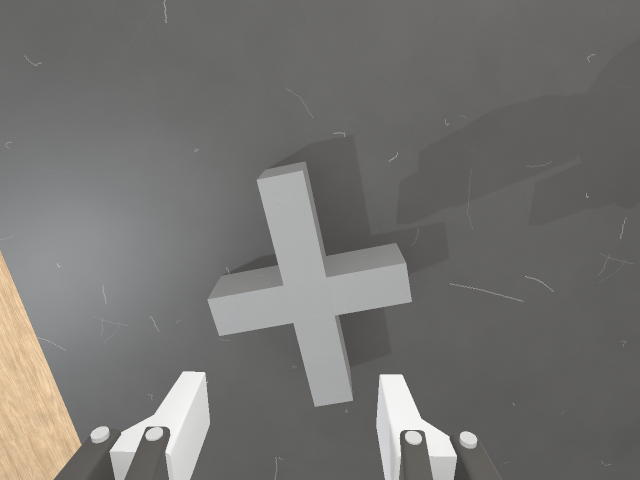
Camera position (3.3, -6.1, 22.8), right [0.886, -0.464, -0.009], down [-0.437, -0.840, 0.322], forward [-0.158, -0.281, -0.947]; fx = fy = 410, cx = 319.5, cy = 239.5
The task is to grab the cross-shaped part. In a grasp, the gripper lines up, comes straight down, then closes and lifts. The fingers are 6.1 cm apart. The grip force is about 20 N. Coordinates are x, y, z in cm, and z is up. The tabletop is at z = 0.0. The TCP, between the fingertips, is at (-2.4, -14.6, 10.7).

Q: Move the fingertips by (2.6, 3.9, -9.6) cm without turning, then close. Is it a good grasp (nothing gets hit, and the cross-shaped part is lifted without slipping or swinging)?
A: Yes

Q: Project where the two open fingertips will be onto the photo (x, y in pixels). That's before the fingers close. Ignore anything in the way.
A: (255, 206) and (367, 207)

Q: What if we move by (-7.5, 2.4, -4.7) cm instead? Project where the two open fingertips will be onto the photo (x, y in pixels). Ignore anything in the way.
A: (76, 353) and (203, 355)

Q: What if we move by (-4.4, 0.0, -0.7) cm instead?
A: (117, 428) and (272, 431)
